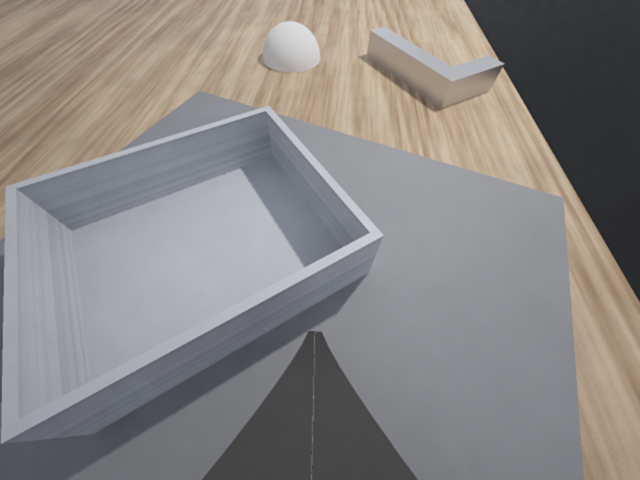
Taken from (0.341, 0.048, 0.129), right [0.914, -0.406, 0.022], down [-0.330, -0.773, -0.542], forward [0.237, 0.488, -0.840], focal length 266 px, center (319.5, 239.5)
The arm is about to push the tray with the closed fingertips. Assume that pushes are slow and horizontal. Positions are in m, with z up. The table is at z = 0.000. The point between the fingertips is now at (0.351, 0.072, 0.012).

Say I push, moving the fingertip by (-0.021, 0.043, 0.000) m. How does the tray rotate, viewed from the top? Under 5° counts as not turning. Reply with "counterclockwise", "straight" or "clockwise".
straight
